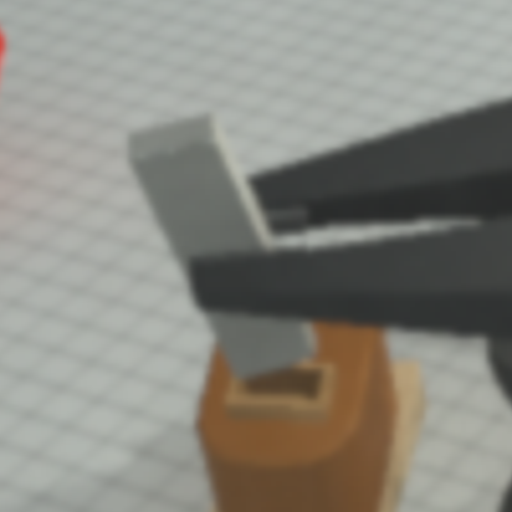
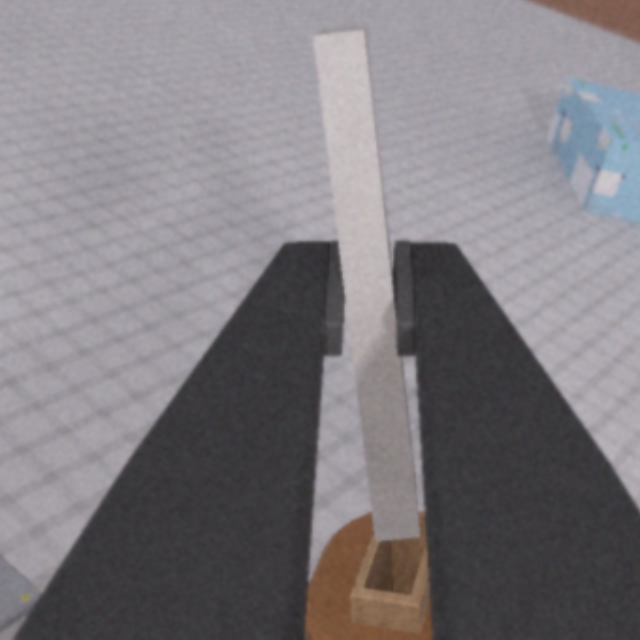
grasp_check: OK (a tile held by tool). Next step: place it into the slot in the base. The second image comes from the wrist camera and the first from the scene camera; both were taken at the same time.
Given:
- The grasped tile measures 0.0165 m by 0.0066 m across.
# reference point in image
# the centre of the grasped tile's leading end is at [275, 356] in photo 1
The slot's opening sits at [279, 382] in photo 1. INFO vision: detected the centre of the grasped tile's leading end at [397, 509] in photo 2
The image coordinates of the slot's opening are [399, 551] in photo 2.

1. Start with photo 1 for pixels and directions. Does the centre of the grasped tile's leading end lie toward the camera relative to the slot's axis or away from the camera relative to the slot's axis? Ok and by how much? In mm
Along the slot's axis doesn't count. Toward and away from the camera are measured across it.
toward, 0.1 mm

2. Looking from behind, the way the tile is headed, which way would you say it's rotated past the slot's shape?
Counterclockwise.

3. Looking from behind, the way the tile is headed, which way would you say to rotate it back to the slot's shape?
Clockwise.

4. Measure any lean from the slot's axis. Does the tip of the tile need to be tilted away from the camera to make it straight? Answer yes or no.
no

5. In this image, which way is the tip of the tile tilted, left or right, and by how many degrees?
Right, 8 degrees

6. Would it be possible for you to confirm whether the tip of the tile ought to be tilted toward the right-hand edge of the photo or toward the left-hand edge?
It ought to be tilted toward the left-hand edge.
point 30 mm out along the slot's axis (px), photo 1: [258, 288]
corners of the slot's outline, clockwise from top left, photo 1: [241, 366], [324, 367], [317, 398], [233, 396]
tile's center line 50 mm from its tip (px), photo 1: [207, 213]
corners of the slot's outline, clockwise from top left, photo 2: [389, 512], [432, 518], [411, 595], [363, 588]
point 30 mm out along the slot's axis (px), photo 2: [392, 390]
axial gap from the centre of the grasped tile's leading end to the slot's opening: 8.6 mm
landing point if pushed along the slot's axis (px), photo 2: [399, 552]
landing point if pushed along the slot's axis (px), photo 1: [280, 382]
